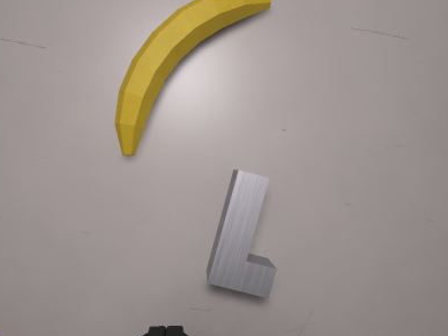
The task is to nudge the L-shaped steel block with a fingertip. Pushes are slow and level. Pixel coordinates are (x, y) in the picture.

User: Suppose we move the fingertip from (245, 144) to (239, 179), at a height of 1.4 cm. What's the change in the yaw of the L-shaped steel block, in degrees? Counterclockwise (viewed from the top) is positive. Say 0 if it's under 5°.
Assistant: 0
